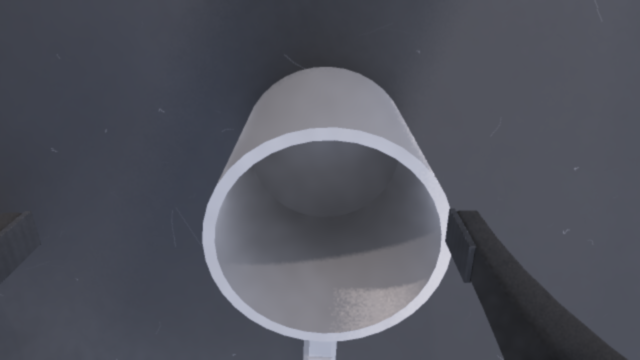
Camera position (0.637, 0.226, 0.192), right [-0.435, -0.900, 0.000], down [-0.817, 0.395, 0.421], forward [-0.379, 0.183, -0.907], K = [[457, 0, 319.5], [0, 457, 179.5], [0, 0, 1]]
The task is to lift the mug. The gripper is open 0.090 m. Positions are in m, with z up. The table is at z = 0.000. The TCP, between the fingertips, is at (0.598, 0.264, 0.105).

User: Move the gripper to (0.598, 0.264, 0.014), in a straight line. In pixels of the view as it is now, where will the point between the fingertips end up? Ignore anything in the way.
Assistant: (277, 109)

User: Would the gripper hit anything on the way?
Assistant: Yes.
